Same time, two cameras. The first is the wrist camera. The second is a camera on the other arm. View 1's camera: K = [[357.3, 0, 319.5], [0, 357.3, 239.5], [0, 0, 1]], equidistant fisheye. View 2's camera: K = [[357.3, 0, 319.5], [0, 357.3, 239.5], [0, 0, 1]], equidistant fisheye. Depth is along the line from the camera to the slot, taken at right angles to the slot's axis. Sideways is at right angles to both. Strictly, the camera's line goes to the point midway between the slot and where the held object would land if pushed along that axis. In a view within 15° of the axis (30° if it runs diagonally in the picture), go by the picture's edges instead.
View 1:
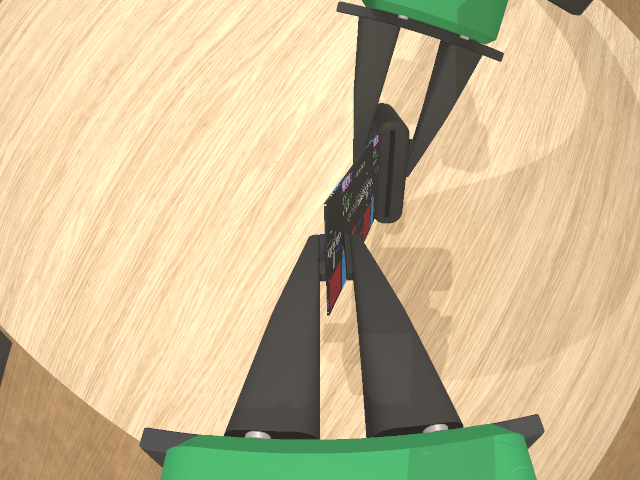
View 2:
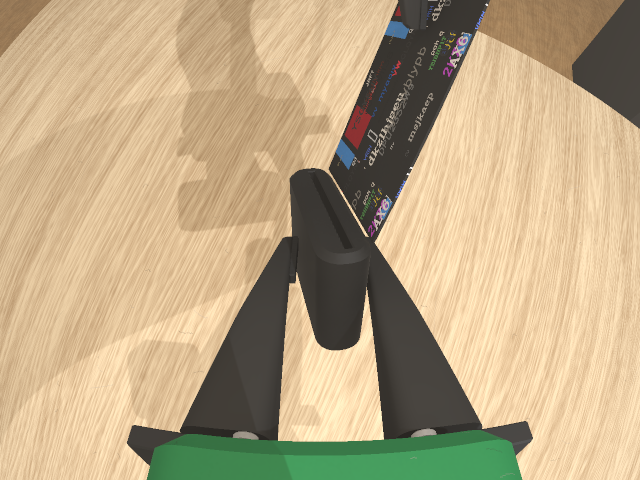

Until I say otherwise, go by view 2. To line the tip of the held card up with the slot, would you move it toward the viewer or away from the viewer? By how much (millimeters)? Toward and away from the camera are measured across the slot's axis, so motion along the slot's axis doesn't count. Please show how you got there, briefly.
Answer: View 2: tip at (347, 200), slot at (327, 202)
View 1: tip at (377, 176), slot at (390, 176)
Let g be the gap along the axis, d the offset away from view 2's camera, and s the offset to the right in view 2
s ≈ 7.5 mm
In view 2 it looks 1.0 mm out along the axis: 0.87 g + 0.5 d - 0.02 s = 1.0
In view 1 it looks -6.7 mm across the axis (right is positive): -0.64 d - 0.77 s = -6.7
Solving: g = 0.5 mm, d = 1.4 mm
Answer: toward, 1.4 mm
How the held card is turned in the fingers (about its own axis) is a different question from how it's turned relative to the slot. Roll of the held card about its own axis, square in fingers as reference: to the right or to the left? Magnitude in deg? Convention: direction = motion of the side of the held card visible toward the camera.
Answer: 0 deg
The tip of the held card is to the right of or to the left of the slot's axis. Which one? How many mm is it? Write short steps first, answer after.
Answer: Tip at (347, 200), slot at (327, 202)
Gap along the axis ≈ 0.5 mm
Pushed straight in, it lands at (347, 201)
Its miss has a component of 20.3 px to the right
Scale that way ≈ 2.72 px/mm
Offset = 20.3 / 2.72 = 7.5 mm
Answer: right, 7.5 mm
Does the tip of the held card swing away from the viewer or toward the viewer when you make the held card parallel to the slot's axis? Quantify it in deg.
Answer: away, 6 deg
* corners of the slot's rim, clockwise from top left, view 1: (390, 130), (395, 130), (388, 217), (384, 217)
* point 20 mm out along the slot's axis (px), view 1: (396, 192)
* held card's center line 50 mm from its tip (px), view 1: (353, 219)
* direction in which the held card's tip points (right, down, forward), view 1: [0.35, -0.54, 0.76]
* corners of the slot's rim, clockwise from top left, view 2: (308, 171), (314, 171), (353, 247), (345, 248)
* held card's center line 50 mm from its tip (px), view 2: (403, 73)
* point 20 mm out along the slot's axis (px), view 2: (328, 152)
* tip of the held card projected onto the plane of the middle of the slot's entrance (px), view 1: (377, 175)
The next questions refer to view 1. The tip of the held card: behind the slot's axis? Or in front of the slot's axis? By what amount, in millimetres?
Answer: in front, 3.4 mm
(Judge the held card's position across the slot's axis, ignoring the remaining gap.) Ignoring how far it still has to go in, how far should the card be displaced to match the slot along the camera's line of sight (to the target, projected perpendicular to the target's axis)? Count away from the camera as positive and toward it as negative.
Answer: +3.4 mm
